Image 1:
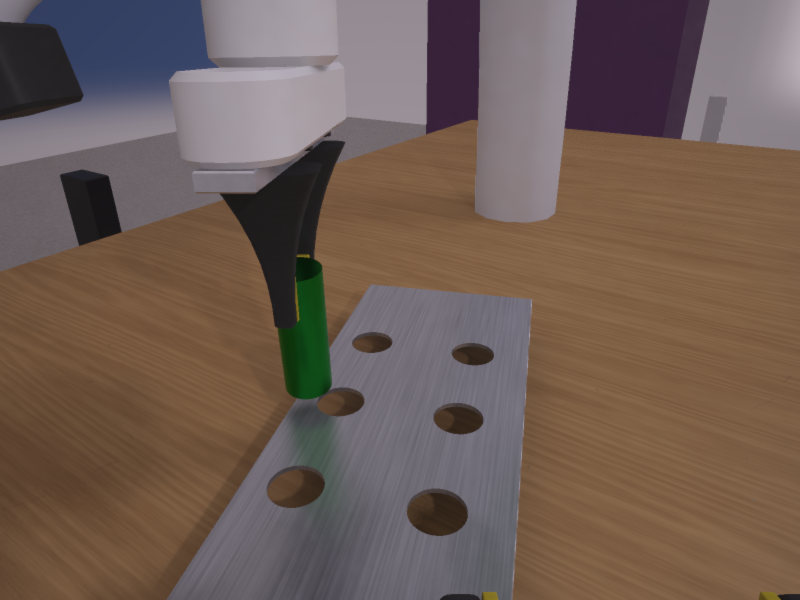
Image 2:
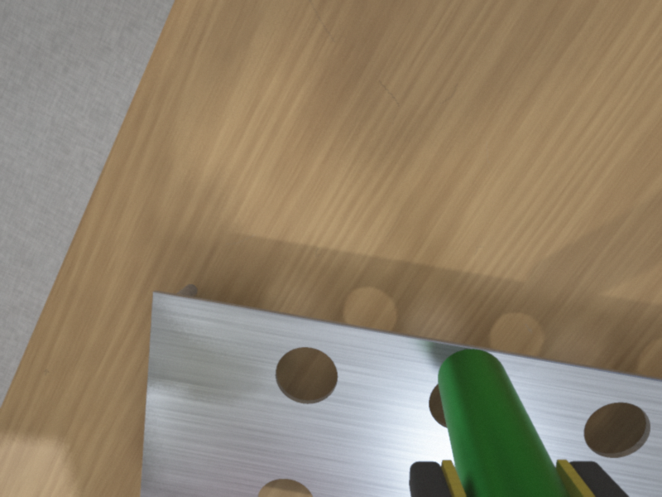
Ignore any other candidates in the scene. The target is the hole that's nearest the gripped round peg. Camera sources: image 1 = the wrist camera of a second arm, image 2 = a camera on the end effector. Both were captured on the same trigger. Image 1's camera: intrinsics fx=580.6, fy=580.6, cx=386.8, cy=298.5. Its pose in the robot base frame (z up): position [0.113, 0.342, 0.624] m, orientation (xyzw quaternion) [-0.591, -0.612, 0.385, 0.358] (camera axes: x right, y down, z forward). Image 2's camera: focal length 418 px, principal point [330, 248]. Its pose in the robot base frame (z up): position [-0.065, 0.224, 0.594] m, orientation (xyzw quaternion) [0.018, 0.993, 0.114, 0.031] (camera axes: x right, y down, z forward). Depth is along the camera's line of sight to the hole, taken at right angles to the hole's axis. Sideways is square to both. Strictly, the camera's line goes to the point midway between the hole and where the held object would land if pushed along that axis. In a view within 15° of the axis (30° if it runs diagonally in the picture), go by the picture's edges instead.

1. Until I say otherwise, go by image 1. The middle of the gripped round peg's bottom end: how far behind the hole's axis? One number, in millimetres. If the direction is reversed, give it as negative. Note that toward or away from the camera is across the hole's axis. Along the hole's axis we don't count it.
+3.5

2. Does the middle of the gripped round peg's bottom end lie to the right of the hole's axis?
no

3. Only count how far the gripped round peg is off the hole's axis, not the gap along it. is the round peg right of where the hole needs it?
no

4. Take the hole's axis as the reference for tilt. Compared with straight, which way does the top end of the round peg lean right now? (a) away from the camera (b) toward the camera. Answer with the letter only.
b

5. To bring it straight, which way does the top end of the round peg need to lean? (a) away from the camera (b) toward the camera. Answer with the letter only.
a
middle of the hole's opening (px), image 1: [340, 401]
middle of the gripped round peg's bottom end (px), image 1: [308, 384]
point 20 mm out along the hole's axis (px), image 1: [338, 363]
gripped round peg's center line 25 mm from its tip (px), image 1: [303, 338]
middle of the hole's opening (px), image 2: [460, 403]
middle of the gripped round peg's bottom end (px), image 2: [471, 379]
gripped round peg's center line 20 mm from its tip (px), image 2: [485, 419]
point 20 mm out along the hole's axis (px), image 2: [477, 443]
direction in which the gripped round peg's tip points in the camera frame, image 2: [0.14, -0.23, 0.96]
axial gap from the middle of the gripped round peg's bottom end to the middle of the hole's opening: 8.6 mm
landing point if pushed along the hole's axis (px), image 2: [464, 365]
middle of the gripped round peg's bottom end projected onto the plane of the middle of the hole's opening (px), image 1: [310, 399]

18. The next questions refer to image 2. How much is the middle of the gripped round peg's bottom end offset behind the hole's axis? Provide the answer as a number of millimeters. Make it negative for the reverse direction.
-12.4

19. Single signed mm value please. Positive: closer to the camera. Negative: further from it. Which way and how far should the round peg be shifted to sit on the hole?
-12.4

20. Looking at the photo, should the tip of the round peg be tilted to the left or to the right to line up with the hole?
To the left.
